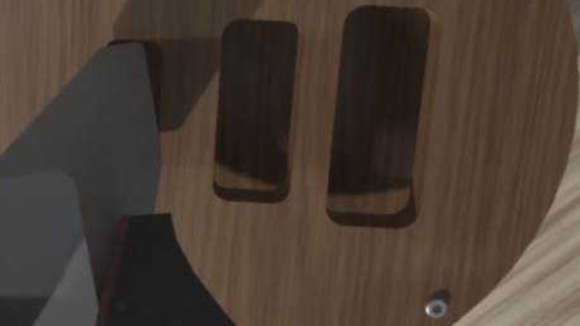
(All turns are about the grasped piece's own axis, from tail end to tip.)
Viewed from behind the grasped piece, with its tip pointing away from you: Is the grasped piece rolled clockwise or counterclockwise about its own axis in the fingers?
counterclockwise

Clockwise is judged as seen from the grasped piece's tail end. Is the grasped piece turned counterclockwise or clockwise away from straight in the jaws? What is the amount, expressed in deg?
4° counterclockwise
